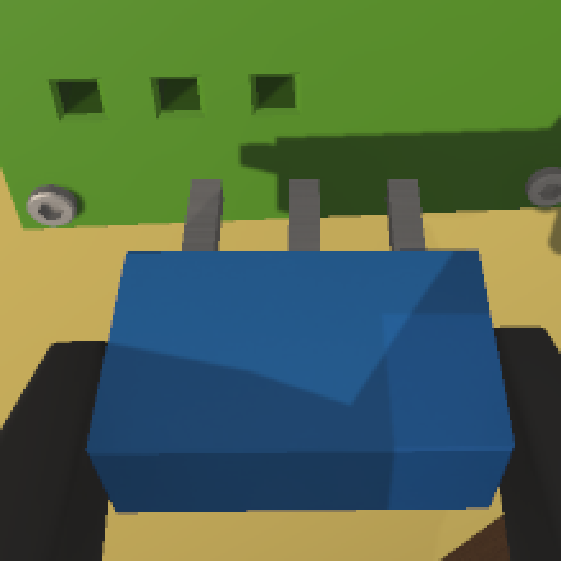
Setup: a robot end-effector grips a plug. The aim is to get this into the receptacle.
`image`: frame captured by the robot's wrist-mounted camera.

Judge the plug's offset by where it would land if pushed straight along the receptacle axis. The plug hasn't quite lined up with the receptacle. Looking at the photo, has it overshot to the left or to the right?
It has overshot to the right.

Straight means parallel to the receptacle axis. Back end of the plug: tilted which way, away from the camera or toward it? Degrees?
Away from the camera, 3°

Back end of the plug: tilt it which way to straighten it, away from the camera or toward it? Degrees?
Toward the camera, 3°

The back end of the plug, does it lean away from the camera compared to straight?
Yes

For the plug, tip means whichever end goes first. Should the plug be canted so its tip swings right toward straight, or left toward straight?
Left

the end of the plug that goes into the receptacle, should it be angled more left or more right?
left

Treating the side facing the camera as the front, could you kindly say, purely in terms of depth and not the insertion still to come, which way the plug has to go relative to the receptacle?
Toward the front
